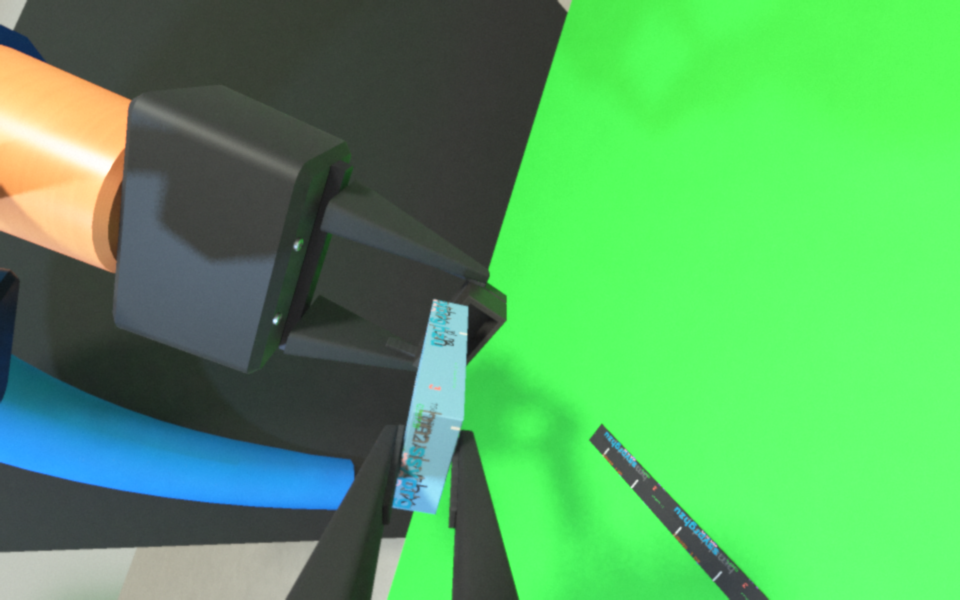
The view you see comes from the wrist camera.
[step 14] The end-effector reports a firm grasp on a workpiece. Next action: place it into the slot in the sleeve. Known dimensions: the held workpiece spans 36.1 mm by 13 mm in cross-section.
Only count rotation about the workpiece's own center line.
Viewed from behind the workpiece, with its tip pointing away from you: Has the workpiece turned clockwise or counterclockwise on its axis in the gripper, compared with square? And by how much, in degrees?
8° clockwise
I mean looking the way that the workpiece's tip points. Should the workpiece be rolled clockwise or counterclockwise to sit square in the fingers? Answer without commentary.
counterclockwise
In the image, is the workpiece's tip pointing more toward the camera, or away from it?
away
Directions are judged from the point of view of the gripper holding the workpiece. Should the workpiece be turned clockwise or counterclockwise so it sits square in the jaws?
counterclockwise
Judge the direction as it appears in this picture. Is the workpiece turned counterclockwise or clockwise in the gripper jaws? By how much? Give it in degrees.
8° clockwise
